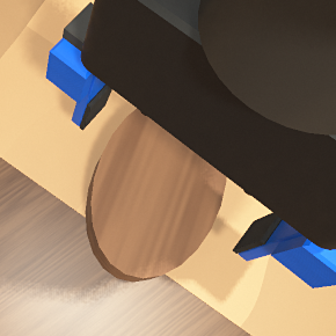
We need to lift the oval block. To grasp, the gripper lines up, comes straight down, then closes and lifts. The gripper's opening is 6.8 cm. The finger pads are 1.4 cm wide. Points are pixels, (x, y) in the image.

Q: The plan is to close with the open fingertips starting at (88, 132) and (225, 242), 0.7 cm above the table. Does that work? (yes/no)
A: yes
